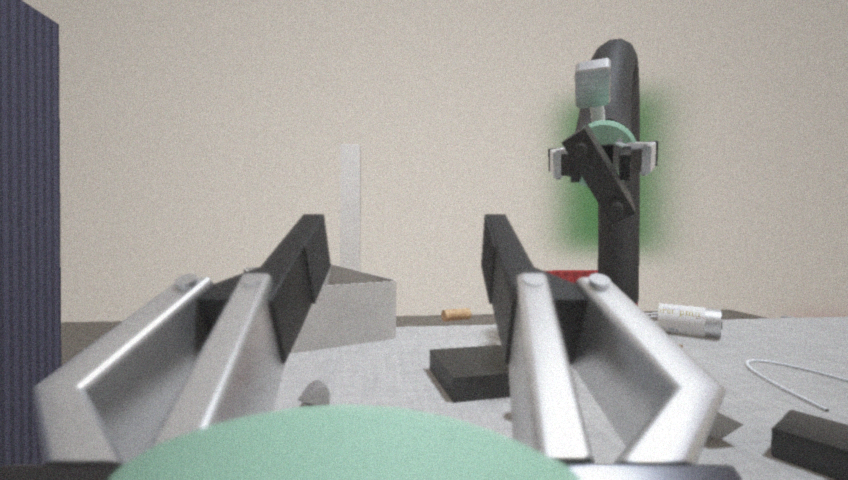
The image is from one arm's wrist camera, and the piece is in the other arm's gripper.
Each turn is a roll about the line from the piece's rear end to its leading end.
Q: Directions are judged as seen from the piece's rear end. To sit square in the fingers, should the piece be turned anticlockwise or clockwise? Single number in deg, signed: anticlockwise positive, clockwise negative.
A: 29.0
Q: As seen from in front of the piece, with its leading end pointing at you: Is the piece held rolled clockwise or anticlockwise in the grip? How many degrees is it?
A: 29.0° anticlockwise
